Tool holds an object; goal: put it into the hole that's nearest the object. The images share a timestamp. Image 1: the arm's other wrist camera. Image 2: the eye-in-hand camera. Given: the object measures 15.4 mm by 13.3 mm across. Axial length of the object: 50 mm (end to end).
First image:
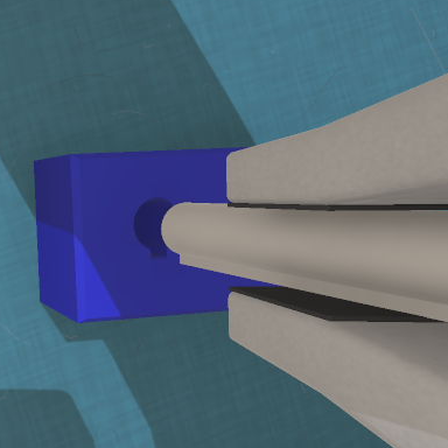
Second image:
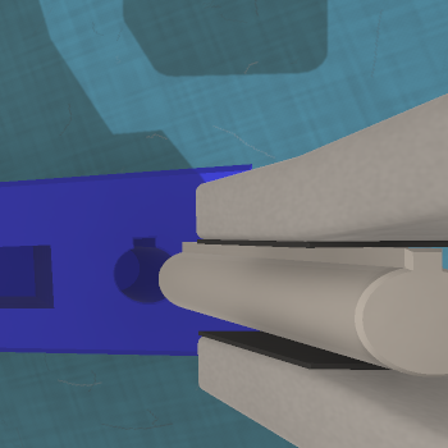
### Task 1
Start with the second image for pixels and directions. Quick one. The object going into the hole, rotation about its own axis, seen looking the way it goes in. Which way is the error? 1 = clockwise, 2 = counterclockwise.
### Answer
1

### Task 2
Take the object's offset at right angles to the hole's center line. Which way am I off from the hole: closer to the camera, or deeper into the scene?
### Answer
Deeper into the scene.

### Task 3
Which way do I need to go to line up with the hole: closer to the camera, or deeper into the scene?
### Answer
Closer to the camera.

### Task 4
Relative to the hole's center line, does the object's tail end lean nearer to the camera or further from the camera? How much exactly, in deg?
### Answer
0.1 degrees further
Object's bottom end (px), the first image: (184, 228)
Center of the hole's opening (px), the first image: (158, 224)
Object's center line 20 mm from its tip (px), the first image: (266, 237)
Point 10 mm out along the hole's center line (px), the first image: (188, 227)
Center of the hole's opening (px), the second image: (147, 274)
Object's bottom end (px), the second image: (190, 279)
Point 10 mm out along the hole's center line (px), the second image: (167, 278)
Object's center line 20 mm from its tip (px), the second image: (252, 290)
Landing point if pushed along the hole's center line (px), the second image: (163, 274)
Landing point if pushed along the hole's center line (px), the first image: (147, 224)
